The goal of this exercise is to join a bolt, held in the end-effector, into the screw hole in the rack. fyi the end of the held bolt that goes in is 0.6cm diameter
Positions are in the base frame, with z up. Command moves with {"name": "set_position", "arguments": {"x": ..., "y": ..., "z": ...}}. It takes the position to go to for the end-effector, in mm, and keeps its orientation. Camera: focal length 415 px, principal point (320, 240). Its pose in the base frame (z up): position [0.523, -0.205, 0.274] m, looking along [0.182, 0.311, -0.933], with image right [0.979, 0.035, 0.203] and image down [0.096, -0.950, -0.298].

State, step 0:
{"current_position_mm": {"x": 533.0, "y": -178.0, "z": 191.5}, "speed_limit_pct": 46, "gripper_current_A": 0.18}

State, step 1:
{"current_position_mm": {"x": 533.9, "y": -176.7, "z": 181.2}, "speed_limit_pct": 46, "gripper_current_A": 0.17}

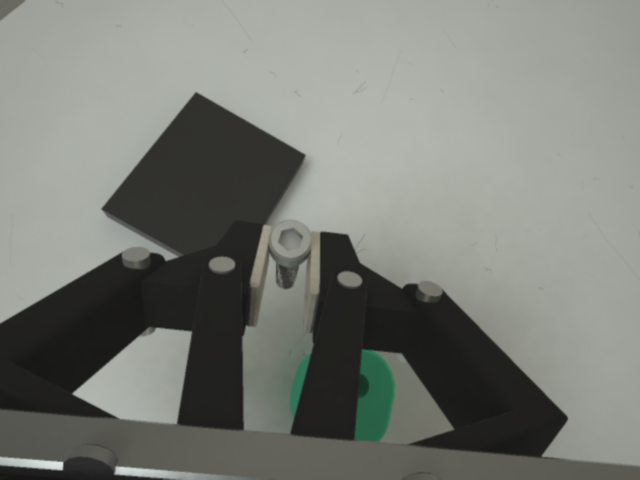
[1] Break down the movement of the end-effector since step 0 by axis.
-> {"x": 0.9, "y": 1.3, "z": -10.3}

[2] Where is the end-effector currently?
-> {"x": 533.9, "y": -176.7, "z": 181.2}

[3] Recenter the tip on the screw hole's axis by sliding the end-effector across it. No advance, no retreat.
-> {"name": "set_position", "arguments": {"x": 556.5, "y": -205.8, "z": 181.2}}
